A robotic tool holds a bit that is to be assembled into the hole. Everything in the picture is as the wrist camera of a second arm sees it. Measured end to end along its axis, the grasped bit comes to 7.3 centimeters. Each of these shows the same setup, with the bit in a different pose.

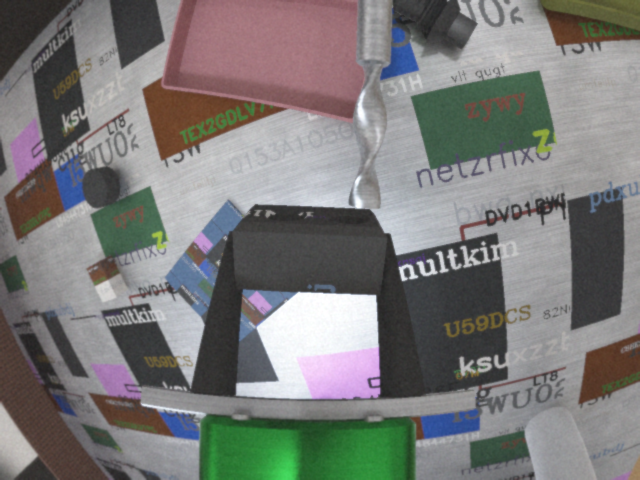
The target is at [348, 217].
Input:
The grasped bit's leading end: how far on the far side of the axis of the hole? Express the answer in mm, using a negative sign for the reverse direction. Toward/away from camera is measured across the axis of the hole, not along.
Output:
-2
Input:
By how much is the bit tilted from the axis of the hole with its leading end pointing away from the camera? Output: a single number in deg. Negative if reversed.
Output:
2
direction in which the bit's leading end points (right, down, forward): [-0.03, 0.93, 0.37]

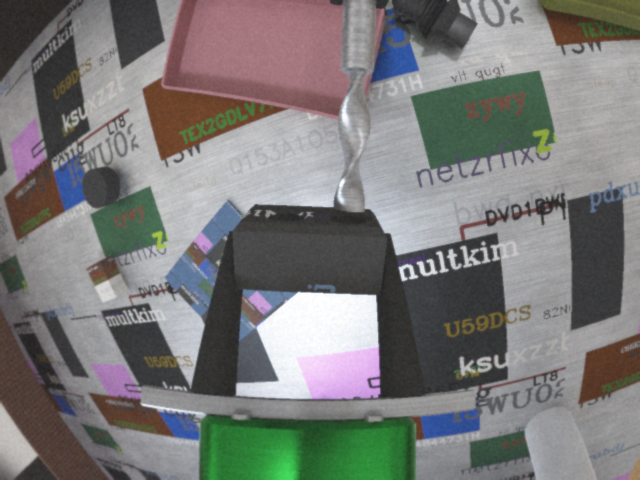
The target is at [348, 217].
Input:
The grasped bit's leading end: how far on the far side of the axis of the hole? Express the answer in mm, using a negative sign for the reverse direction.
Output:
0
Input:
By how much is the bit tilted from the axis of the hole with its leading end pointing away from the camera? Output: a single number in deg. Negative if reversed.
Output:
0
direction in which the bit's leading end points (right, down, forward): [-0.04, 0.94, 0.34]

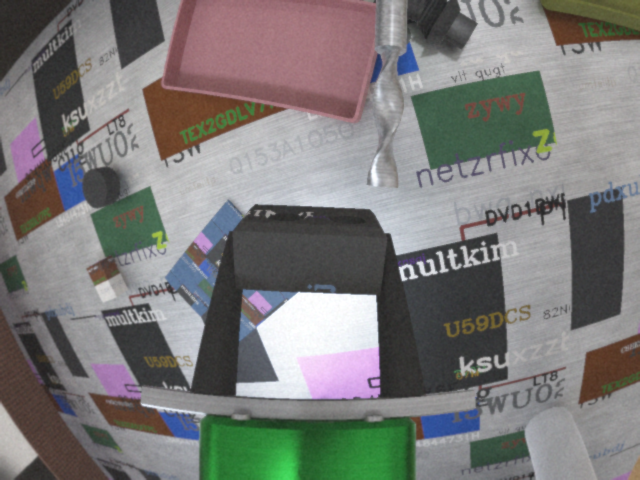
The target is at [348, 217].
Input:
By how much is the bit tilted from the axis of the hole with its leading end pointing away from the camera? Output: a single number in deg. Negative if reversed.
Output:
-5
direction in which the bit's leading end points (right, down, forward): [-0.05, 0.96, 0.26]
